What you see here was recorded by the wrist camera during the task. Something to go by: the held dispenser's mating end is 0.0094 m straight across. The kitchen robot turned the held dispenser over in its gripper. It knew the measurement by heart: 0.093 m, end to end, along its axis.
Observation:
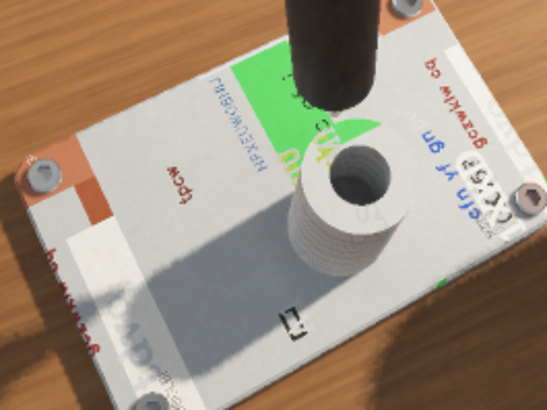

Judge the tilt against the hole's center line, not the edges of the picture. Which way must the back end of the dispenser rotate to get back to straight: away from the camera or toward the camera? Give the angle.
Away from the camera, 4°

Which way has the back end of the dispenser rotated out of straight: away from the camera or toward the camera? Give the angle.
Toward the camera, 4°

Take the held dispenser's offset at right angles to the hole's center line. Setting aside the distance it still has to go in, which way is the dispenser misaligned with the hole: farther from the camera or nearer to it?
Farther

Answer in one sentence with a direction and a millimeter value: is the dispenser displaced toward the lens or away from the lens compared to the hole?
It is displaced 6.5 mm away from the lens.

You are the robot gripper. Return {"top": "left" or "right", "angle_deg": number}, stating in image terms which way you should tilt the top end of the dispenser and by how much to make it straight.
{"top": "right", "angle_deg": 5}

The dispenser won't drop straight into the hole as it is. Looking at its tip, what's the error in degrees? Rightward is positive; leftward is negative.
+5°

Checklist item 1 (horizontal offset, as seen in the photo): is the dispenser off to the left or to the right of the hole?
Left

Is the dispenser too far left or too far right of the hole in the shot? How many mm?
Left, 7.6 mm

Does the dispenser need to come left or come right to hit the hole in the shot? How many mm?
Right, 7.6 mm
